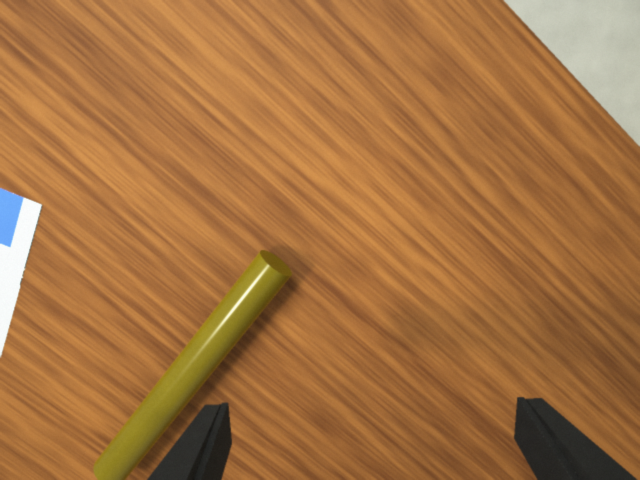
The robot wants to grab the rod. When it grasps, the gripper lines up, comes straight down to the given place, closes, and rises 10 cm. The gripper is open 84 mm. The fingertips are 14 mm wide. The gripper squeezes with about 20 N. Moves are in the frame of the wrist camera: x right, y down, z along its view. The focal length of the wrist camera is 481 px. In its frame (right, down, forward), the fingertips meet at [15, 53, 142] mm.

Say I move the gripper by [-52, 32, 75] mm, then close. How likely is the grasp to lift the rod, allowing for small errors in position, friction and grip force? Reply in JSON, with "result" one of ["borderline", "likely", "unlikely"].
{"result": "unlikely"}
